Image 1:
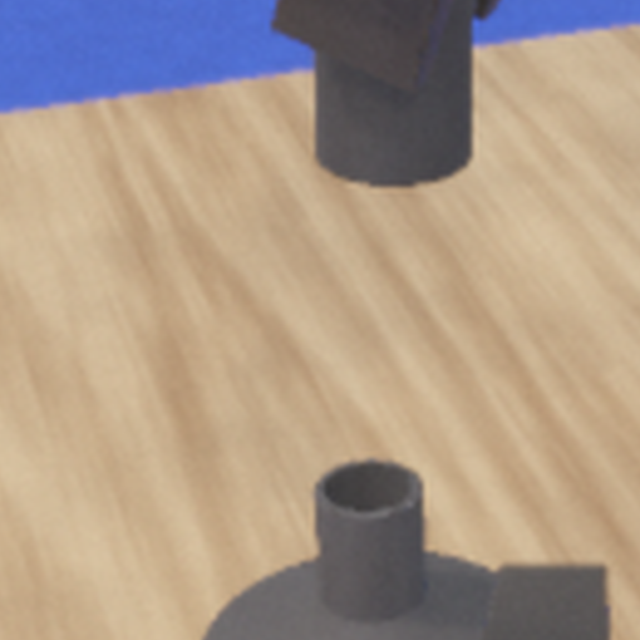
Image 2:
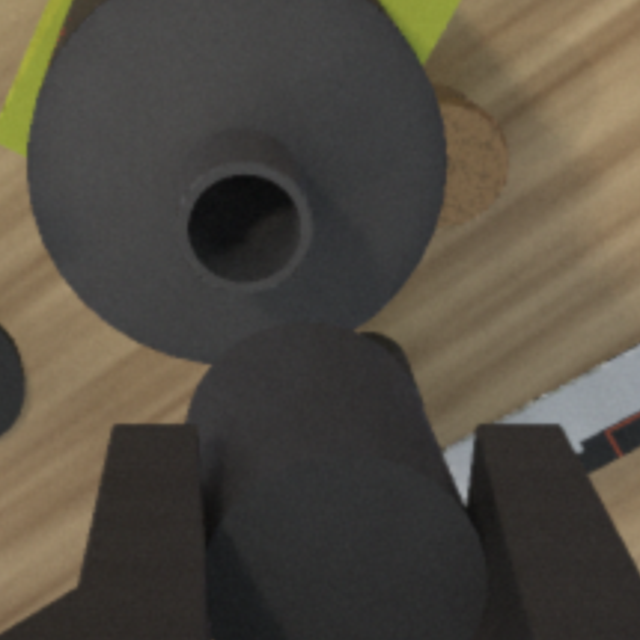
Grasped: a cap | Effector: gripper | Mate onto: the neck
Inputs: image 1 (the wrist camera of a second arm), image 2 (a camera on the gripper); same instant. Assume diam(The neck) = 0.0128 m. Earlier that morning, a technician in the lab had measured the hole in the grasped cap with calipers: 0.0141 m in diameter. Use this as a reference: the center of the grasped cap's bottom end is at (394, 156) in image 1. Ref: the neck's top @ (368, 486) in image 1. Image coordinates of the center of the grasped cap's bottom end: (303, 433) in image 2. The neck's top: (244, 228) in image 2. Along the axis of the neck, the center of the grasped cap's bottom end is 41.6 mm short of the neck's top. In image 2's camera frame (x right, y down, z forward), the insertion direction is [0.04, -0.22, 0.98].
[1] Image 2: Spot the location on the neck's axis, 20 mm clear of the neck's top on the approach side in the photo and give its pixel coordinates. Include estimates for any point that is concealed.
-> (253, 292)

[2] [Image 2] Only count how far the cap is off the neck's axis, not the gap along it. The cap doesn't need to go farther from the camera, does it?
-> No, it doesn't.

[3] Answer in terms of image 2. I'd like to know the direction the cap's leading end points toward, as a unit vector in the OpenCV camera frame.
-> [0.00, -0.24, 0.97]

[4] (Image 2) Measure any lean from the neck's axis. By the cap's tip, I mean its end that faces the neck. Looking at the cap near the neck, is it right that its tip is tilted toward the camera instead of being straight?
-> Yes

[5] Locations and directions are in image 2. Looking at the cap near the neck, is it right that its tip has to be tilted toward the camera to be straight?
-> No

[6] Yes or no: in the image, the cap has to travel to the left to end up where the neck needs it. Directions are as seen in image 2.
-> Yes

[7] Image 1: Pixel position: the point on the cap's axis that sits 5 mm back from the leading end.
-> (394, 114)

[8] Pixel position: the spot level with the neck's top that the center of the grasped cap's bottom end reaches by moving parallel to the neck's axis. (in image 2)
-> (274, 268)

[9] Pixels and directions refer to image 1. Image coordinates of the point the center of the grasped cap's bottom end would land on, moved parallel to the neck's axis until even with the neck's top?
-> (407, 479)

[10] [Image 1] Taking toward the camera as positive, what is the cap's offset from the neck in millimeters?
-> -1.2 mm

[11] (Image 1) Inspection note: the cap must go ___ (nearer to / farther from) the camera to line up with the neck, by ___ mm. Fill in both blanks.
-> Nearer to, 1.2 mm
